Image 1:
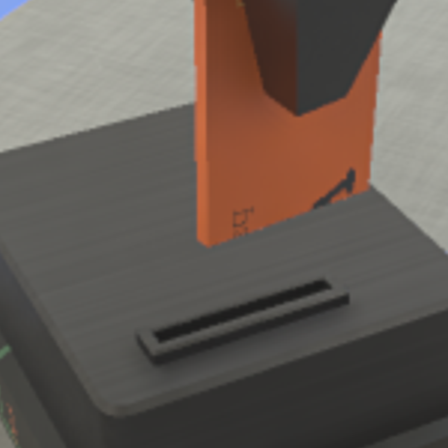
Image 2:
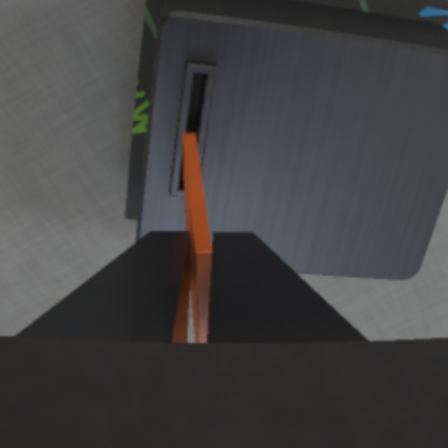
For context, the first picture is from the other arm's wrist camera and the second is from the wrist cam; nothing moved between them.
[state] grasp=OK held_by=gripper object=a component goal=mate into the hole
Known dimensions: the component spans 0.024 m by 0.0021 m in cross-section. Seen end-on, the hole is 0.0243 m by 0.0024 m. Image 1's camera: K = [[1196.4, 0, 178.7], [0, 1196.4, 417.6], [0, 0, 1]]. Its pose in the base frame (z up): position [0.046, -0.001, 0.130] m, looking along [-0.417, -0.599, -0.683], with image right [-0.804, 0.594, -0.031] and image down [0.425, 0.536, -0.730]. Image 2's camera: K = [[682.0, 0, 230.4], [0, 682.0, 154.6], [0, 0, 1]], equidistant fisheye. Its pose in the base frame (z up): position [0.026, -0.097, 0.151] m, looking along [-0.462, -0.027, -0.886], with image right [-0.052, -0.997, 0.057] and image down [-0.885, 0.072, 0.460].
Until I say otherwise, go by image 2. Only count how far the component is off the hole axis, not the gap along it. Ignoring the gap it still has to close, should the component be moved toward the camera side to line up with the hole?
Yes

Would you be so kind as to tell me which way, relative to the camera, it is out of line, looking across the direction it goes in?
Away from the camera

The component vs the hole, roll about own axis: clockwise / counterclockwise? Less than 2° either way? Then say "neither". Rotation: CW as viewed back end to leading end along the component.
counterclockwise

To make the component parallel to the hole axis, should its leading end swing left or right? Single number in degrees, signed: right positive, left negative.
3

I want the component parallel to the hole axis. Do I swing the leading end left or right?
right

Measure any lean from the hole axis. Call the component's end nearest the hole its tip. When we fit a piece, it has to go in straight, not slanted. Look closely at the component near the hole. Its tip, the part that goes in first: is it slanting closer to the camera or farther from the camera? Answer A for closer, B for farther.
A

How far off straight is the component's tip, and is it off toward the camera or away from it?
3°, toward the camera
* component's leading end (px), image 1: (285, 215)
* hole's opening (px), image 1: (244, 308)
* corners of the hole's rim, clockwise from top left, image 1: (152, 330), (324, 276), (333, 286), (160, 341)
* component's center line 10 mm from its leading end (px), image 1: (288, 138)
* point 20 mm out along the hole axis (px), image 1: (245, 169)
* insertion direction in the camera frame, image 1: [0.03, 0.73, 0.68]
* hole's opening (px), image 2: (192, 134)
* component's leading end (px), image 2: (190, 193)
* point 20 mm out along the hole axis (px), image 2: (192, 189)
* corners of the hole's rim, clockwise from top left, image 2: (193, 73), (207, 74), (190, 191), (178, 190)
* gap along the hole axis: 11.9 mm
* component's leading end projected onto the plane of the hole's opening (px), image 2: (189, 161)
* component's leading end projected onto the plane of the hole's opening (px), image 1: (282, 294)

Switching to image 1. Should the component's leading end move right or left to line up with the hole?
left

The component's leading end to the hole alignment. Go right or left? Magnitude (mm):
left, 4.8 mm
